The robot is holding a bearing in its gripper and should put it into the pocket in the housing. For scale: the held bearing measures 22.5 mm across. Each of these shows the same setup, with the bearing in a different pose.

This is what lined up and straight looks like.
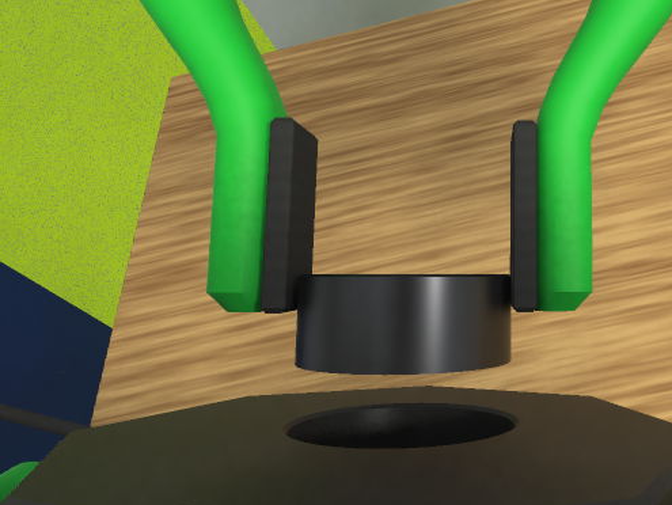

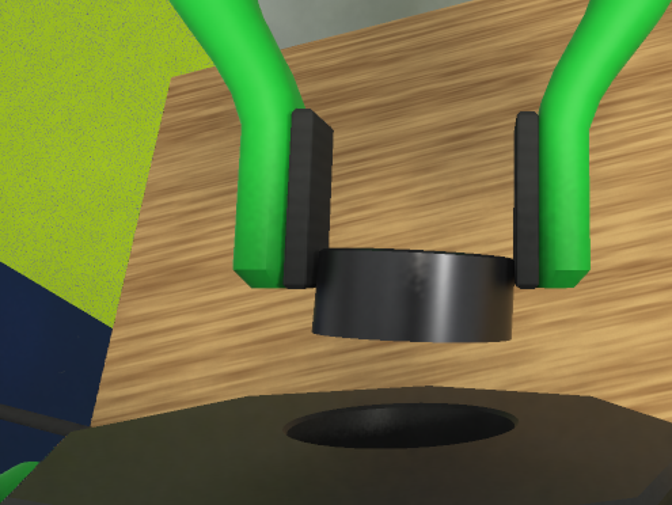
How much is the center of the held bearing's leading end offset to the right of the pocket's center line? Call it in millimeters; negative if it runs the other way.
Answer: 1
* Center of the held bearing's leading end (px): [413, 335]
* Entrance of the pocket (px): [403, 422]
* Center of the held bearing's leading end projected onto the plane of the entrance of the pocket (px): [411, 412]
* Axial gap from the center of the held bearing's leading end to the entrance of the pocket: 9 mm

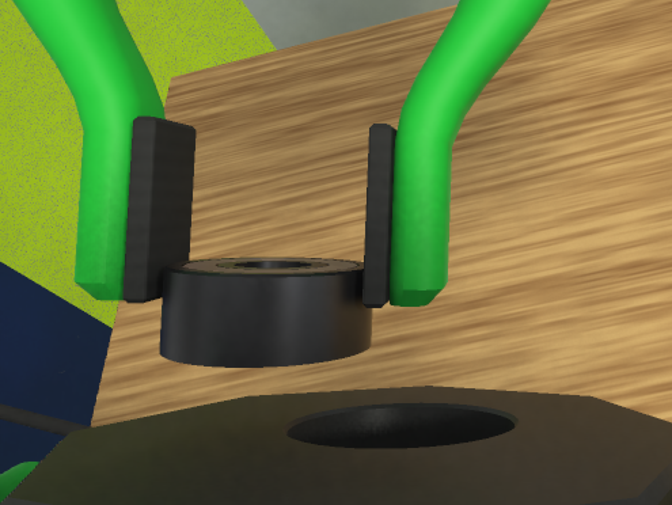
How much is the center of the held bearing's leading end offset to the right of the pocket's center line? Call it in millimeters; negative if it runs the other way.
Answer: -14
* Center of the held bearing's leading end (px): [269, 345]
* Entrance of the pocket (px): [403, 422]
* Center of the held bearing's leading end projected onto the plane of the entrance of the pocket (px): [266, 413]
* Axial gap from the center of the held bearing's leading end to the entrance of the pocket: 7 mm

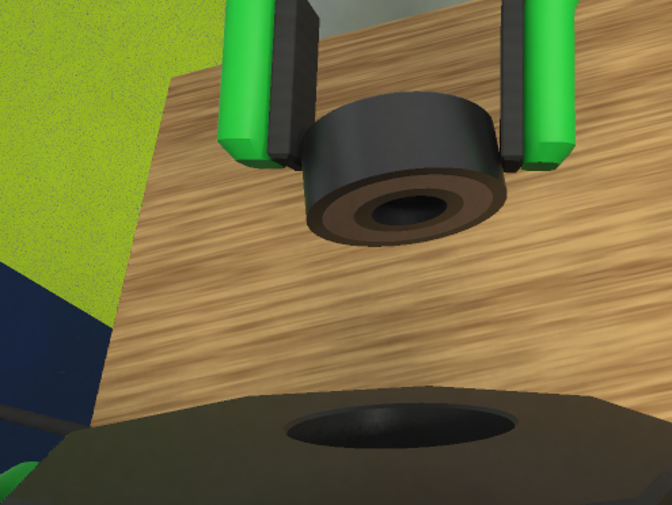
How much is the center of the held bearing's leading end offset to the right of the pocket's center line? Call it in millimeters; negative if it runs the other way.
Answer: 0
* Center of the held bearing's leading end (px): [409, 211]
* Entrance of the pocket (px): [403, 422]
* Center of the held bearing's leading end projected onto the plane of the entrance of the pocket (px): [404, 417]
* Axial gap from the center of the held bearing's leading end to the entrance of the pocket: 22 mm

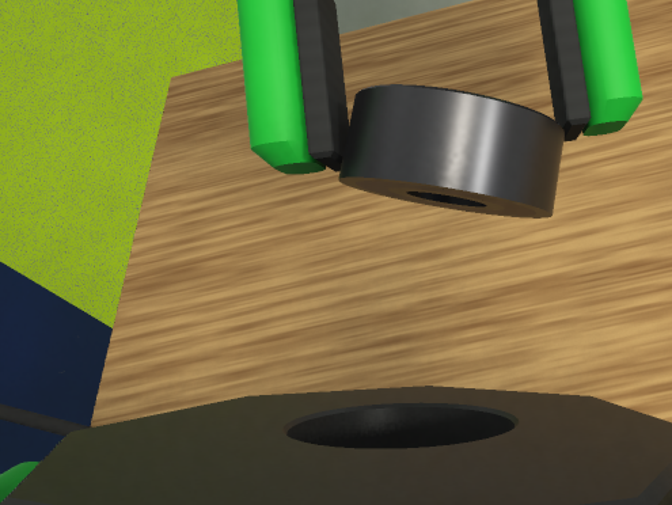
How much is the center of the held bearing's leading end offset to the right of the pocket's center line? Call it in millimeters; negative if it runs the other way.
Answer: 4
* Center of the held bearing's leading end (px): [446, 199]
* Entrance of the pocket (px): [403, 422]
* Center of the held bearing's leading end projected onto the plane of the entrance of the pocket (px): [442, 429]
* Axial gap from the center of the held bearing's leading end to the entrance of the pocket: 23 mm

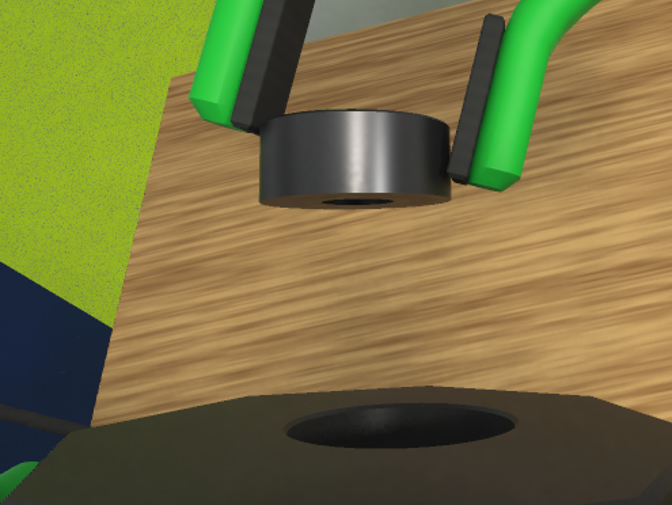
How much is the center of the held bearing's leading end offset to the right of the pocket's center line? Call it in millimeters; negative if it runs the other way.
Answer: -6
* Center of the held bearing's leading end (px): [358, 202]
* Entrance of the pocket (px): [403, 422]
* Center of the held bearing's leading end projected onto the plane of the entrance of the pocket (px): [350, 408]
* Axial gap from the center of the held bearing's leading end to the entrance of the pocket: 24 mm

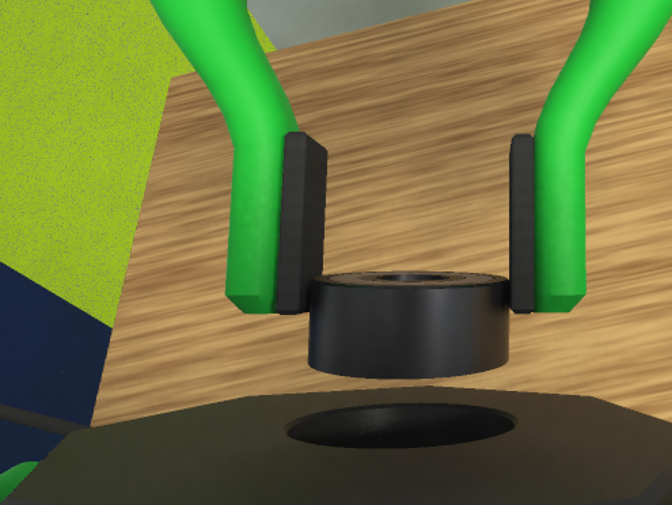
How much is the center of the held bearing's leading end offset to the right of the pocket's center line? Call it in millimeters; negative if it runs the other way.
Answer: 1
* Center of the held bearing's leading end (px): [410, 358]
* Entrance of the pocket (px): [403, 422]
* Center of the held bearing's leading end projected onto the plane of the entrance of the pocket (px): [409, 412]
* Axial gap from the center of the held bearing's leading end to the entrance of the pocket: 6 mm

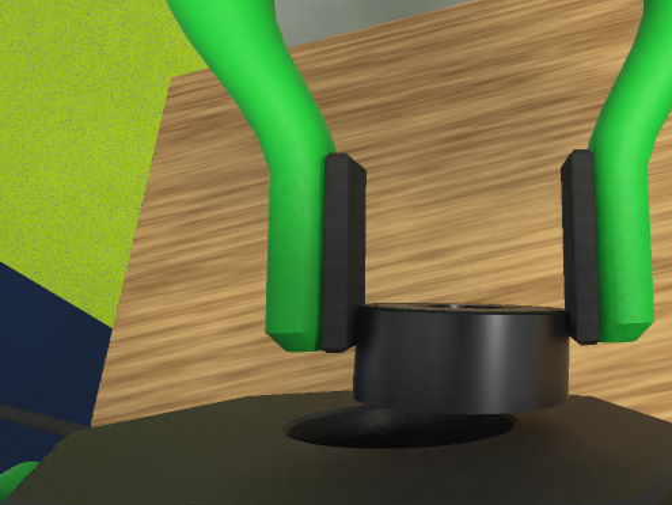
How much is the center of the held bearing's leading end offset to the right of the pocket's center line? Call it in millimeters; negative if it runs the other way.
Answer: 6
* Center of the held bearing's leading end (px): [461, 395]
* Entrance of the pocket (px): [403, 422]
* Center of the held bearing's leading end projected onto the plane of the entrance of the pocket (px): [461, 423]
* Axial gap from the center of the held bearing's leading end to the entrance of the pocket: 3 mm
